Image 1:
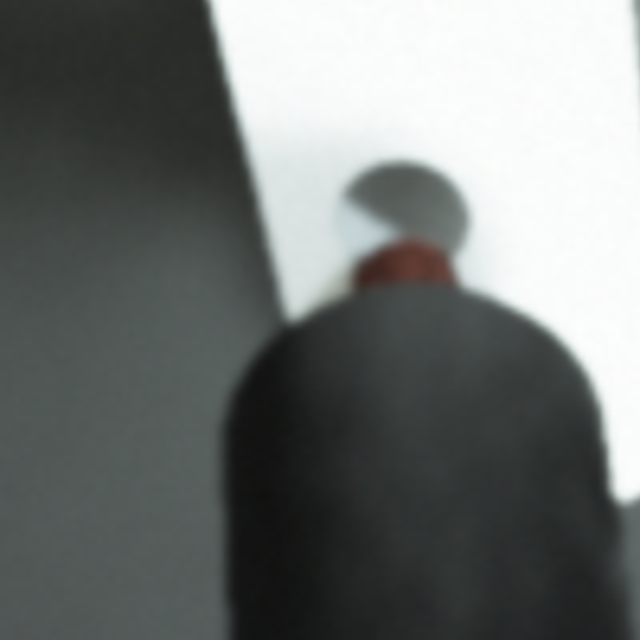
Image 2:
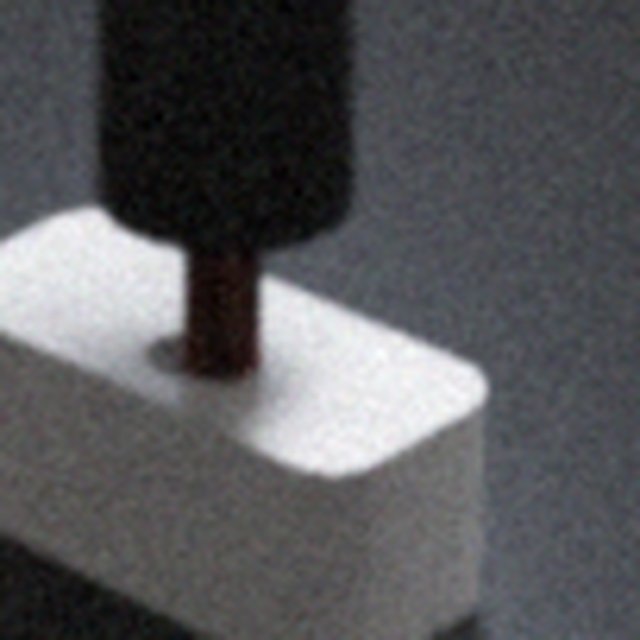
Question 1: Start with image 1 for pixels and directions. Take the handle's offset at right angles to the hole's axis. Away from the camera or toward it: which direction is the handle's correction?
Toward the camera.
